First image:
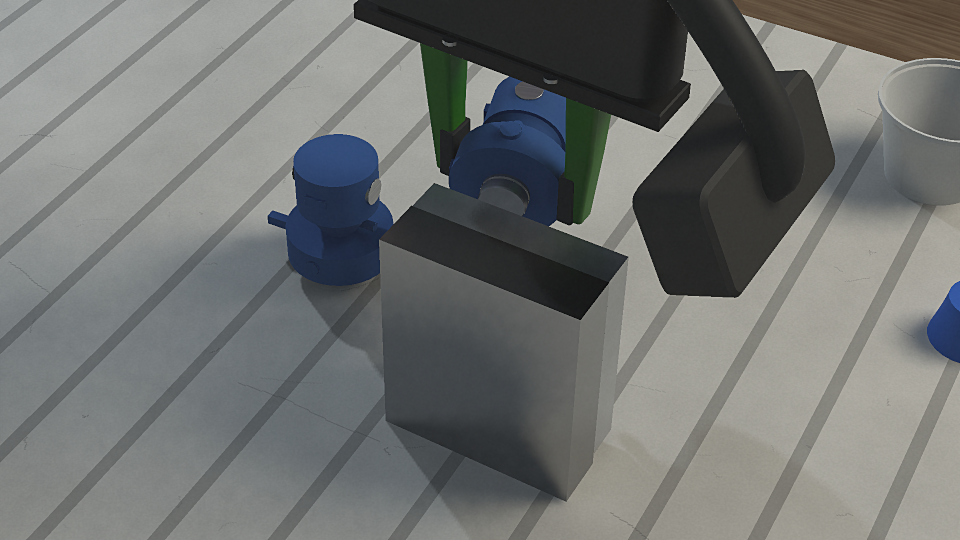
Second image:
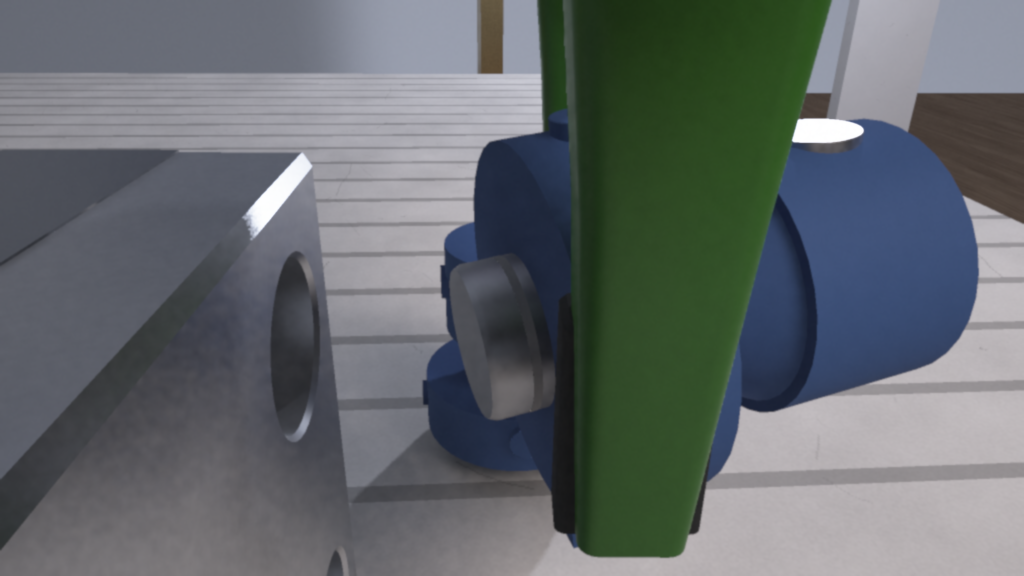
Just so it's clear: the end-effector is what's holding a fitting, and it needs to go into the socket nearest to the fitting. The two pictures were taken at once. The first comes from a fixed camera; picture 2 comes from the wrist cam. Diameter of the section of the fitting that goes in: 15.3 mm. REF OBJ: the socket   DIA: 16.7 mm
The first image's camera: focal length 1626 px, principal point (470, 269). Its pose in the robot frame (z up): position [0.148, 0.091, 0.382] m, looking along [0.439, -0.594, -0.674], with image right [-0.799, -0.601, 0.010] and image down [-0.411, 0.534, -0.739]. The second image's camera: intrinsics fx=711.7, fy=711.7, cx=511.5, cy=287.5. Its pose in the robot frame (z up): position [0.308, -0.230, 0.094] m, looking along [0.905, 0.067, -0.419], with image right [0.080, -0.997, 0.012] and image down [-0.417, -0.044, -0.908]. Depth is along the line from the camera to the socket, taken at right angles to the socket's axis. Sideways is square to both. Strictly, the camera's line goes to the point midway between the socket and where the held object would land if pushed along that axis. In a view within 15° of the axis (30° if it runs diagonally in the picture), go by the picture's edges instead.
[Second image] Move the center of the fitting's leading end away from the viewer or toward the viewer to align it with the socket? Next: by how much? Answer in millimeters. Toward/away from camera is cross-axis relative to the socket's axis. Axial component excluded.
Toward, 0.4 mm

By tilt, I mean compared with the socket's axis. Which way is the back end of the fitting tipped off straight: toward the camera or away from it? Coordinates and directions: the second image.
The back end is tipped away from the camera.

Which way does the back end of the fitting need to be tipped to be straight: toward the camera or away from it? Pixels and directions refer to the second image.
The back end needs to be tipped toward the camera.

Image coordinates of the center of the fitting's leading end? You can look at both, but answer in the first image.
(501, 204)

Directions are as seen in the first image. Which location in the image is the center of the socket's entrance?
(476, 234)

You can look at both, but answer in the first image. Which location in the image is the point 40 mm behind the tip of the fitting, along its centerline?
(531, 117)

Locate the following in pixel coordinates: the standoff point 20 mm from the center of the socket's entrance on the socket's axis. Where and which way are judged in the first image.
(508, 197)

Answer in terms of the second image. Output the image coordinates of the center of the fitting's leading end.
(469, 344)

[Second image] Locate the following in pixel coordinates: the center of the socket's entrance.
(298, 345)

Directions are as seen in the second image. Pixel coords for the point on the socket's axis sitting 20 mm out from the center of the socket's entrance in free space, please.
(510, 343)

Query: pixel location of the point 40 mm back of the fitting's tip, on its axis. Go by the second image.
(823, 257)

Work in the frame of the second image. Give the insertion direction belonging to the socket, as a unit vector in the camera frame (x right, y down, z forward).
[-1.00, 0.01, -0.04]

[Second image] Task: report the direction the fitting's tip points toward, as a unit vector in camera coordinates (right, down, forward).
[-0.95, 0.22, -0.23]

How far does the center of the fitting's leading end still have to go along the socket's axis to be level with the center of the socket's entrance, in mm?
16.1 mm

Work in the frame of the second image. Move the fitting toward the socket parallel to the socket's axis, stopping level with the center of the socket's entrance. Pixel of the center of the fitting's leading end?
(299, 345)

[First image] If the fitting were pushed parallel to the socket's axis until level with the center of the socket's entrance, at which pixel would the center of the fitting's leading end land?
(475, 234)

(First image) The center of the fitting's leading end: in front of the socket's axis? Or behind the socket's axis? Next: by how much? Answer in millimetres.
Behind, 0.4 mm

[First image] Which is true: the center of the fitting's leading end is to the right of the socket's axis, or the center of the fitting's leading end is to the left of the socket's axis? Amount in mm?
Left, 0.2 mm

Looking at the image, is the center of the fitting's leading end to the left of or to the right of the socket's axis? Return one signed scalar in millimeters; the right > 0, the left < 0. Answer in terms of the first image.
-0.2
